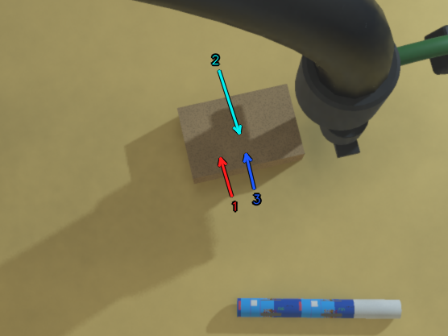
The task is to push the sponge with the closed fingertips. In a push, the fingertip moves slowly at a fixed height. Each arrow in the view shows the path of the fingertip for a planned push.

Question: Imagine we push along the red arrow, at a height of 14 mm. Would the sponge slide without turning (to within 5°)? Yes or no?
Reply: No
